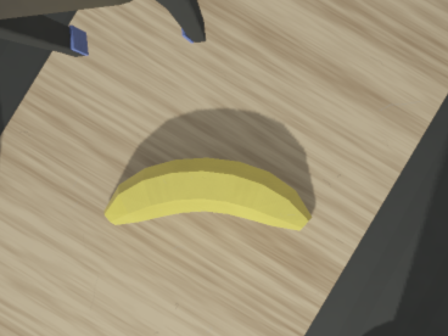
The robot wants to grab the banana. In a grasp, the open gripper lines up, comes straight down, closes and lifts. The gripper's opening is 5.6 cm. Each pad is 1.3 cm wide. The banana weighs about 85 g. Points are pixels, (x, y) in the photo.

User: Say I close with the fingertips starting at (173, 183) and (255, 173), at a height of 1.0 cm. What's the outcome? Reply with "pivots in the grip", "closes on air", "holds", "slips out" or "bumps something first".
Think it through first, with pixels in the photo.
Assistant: Way in: a finger hits the banana at (164, 175).
Answer: bumps something first
